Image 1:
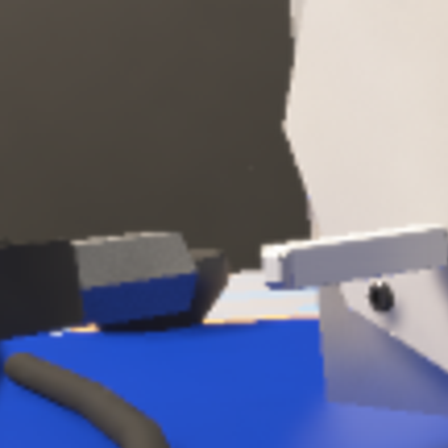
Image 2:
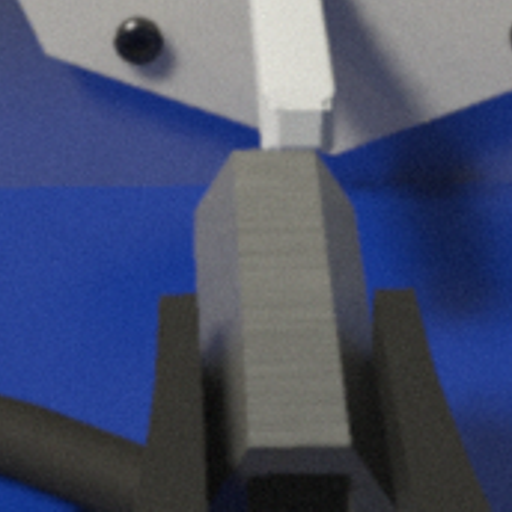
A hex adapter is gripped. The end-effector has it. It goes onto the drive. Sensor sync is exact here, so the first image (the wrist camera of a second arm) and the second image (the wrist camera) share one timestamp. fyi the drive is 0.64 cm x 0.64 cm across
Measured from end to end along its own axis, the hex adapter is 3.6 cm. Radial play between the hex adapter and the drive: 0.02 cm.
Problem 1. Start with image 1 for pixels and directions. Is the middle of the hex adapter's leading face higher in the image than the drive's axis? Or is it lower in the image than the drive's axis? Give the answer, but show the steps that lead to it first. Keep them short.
Leading end at [172, 270], drive at [272, 270]
Gap along the axis ≈ 15.3 mm
Pushed straight on, it lands at [258, 258]
Its miss has a component of 13.5 px up in the image
Scale that way ≈ 6.87 px/mm
Offset = 13.5 / 6.87 = 2.0 mm
So: higher
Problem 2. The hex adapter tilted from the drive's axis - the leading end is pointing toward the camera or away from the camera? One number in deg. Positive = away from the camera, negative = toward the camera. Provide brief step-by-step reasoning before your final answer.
Leading end at [172, 270]
10 mm back along its center line: [112, 279]
If it were straight, that would be at [112, 279]
The difference has a component of 0.2 px away from the camera
At about 4.09 px/mm, that's 0.2 / 4.09 = 0.0 mm
Its back end leans asin(0.0 / 10) = 0° that way
So: 0
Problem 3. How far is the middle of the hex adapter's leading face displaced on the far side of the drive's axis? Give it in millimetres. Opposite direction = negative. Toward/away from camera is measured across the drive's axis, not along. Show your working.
Image 1: leading end at [172, 270], drive at [272, 270]
Image 2: leading end at [274, 207], drive at [299, 127]
Let g be the gap along the axis, d the offset away from image 1's camera, and s the offset downward in image 1
s ≈ -2.0 mm
In image 1 it looks 13.7 mm out along the axis: 0.79 g + 0.61 d = 13.7
In image 2 it looks -2.8 mm across the axis (right is positive): -1.0 d = -2.8
Solving: g = 15.2 mm, d = 2.8 mm
So: +2.8
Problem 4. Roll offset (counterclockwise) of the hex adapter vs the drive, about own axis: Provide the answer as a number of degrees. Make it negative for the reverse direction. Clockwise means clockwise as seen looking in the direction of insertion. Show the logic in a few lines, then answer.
Across its leading end, its midline runs from [167, 231] to [177, 309]
Matched to the drive, that would run from [168, 231] to [176, 309]
So it's rolled about 1° counterclockwise
So: +1
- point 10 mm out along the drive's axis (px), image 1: [216, 278]
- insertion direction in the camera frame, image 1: [0.66, -0.21, 0.72]
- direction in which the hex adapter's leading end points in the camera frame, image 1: [0.66, -0.21, 0.72]
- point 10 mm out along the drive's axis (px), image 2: [307, 189]
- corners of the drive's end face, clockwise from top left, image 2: [270, 102], [330, 101], [329, 153], [269, 154]
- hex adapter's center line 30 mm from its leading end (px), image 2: [294, 450]
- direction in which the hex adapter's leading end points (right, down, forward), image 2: [0.01, -0.35, 0.94]
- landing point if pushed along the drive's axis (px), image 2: [265, 112]
